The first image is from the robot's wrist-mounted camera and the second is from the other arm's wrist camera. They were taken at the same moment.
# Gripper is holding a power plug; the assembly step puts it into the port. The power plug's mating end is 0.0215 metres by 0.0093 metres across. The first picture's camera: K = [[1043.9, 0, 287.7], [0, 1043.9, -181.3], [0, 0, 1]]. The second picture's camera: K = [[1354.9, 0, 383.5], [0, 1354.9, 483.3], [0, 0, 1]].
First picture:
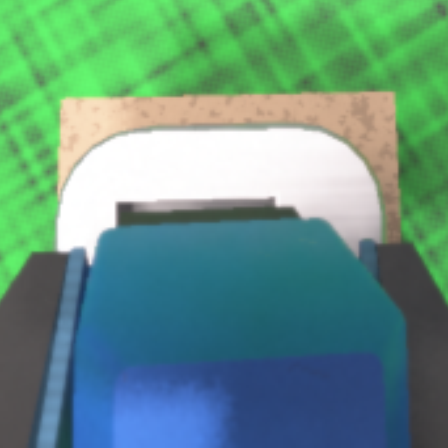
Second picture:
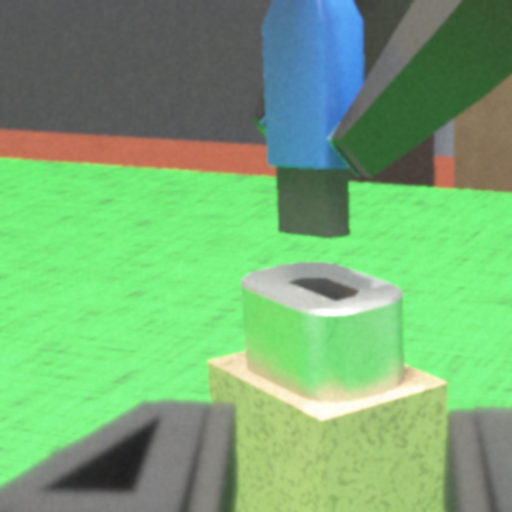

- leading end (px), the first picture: (207, 247)
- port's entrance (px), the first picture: (196, 237)
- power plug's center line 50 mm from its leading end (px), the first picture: (244, 402)
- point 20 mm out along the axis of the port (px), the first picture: (182, 258)
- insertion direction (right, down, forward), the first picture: [-0.01, 0.26, 0.96]
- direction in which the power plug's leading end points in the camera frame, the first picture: [-0.13, 0.16, 0.98]
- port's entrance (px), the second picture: (326, 287)
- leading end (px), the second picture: (317, 234)
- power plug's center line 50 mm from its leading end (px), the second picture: (311, 21)
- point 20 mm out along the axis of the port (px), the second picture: (322, 208)
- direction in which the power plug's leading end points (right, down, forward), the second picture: [0.01, 0.96, 0.27]
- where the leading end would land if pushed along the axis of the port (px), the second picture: (319, 285)
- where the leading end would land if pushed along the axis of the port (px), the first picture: (214, 234)
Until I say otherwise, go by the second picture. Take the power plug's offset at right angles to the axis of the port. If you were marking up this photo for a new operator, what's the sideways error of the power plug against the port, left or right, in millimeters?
Left, 1.6 mm
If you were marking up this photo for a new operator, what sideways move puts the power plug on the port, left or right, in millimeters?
Right, 1.6 mm
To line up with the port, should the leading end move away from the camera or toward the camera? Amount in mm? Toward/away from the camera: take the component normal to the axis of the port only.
toward, 1.9 mm
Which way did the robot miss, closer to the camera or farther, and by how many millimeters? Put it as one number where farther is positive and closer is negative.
+1.9 mm
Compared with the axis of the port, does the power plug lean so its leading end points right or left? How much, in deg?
left, 1°
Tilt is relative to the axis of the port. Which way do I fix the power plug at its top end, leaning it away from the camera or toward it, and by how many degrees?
Toward the camera, 9°
